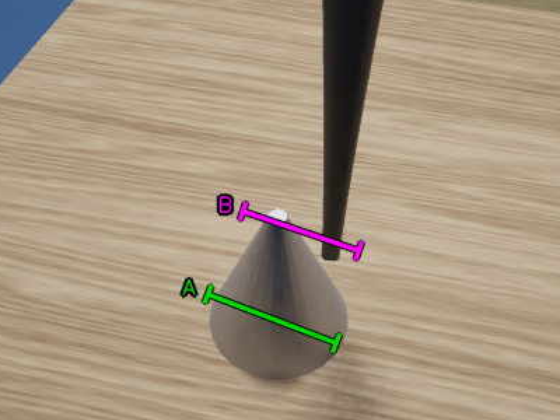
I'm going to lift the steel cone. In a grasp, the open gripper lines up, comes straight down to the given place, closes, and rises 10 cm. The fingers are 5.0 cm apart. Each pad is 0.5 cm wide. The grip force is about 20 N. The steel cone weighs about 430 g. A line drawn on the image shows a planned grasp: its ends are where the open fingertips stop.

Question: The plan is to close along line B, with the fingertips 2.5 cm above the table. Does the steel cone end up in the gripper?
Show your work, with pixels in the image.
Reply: Open fingertips: (242, 211) and (358, 250)
Way in: clear.
Between the pads: nothing. They close 0.6 cm to the side of it.
Answer: No.
